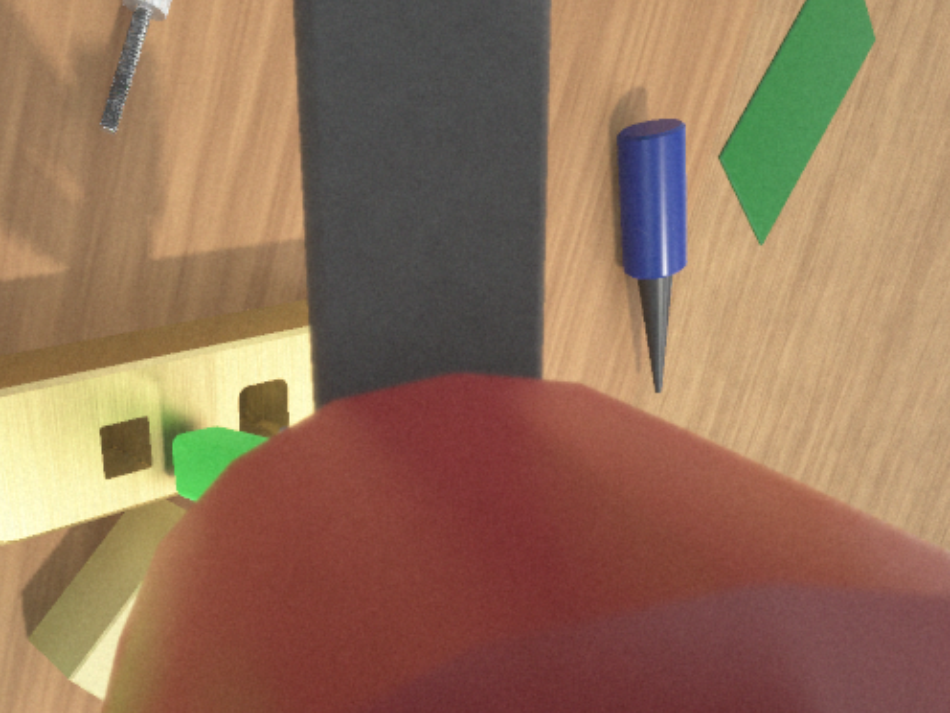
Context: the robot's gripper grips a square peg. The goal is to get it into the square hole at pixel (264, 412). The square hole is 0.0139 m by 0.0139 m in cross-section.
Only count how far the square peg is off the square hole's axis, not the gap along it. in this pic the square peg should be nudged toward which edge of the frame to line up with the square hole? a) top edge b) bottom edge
a
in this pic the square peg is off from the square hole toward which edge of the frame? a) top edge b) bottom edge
b
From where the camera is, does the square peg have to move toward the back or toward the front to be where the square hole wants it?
back
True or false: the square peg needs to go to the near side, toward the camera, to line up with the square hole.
False
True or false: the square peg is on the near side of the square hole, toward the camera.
True
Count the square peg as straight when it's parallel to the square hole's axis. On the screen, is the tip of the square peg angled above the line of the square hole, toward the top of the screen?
No
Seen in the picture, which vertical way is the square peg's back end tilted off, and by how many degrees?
Up, 5°
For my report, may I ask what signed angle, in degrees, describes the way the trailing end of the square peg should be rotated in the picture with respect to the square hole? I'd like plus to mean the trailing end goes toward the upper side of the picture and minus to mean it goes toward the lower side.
-5°
